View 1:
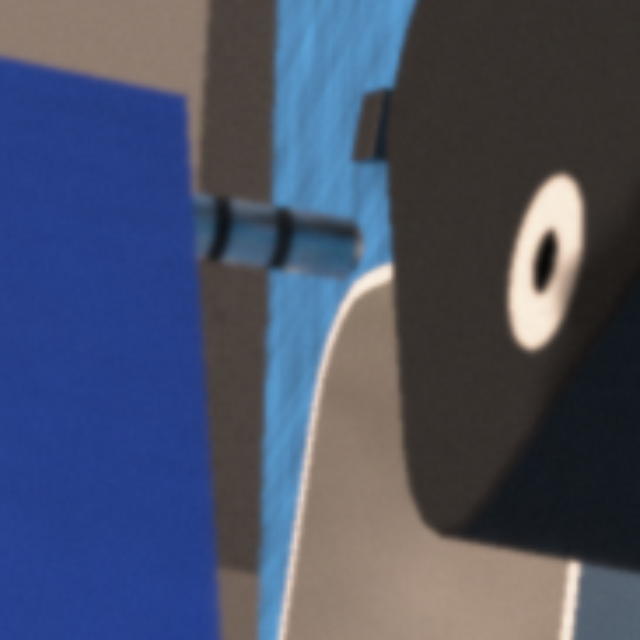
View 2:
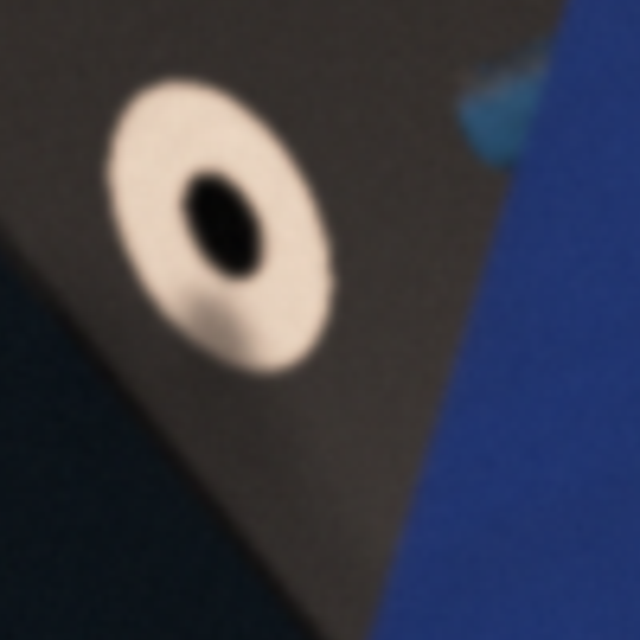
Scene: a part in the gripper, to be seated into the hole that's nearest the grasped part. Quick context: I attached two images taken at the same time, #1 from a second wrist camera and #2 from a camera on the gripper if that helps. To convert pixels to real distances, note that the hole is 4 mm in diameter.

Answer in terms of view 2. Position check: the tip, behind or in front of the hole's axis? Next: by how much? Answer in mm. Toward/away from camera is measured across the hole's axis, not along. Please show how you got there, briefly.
View 2: tip at (484, 124), hole at (223, 225)
View 1: tip at (355, 249), hole at (545, 261)
Let g be the gap along the axis, d the offset away from view 2's camera, and s the offset downward in view 2
s ≈ 0.7 mm
In view 2 it looks 8.2 mm out along the axis: 0.82 g + 0.57 d = 8.2
In view 1 it looks 1.5 mm across the axis (down is positive): -0.89 d - 0.46 s = 1.5
Solving: g = 11.4 mm, d = -2.0 mm
So: In front, 2.0 mm

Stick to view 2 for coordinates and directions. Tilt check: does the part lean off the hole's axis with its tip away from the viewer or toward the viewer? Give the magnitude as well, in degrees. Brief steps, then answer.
If it were straight, the part would be seen about 59° from end-on
It's seen about 54° from end-on
Its back end leans 59 - 54 = 5° toward the viewer, so its tip points away from the viewer
So: Away, 5°
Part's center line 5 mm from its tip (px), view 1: (269, 236)
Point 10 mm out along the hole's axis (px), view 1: (378, 227)
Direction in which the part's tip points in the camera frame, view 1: [0.97, 0.15, 0.20]
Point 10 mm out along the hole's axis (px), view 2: (466, 106)
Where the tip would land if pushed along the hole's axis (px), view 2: (198, 263)
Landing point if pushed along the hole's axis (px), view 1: (550, 289)
